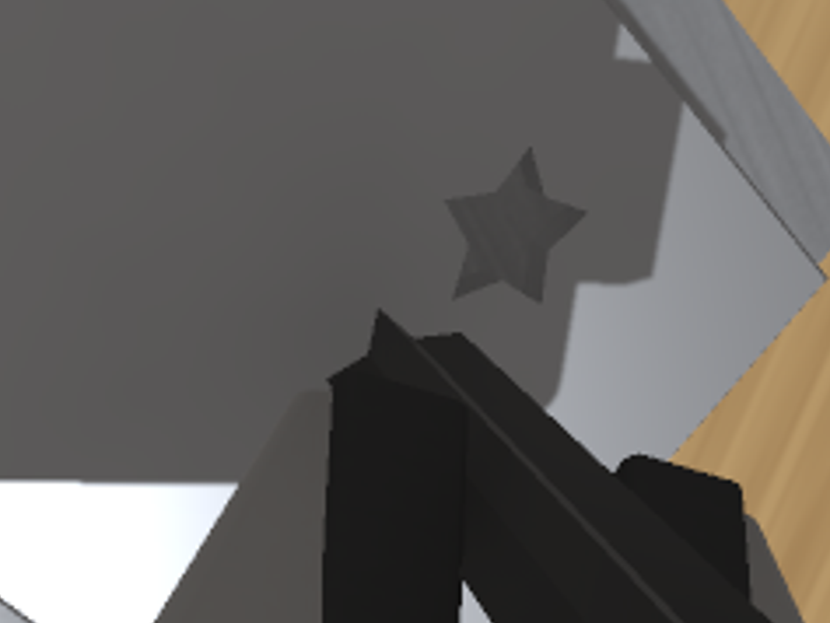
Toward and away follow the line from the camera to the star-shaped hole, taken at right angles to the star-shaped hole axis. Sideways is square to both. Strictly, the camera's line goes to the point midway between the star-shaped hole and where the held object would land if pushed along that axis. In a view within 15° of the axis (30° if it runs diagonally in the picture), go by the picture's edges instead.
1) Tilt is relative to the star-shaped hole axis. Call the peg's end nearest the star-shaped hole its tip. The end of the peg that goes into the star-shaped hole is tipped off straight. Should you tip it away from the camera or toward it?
toward
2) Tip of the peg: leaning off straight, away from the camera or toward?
Away
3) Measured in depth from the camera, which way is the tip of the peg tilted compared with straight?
Away from the camera
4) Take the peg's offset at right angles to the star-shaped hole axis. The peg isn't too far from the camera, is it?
No, it isn't.
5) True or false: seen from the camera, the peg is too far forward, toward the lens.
True
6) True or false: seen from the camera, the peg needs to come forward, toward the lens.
False
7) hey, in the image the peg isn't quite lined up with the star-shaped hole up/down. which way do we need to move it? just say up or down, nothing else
up
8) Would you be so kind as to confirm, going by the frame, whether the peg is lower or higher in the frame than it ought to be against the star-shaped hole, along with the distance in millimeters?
Lower, 12 mm
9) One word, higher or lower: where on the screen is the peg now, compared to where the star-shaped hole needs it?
lower
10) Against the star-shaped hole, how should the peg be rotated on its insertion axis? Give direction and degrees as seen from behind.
Clockwise 27°
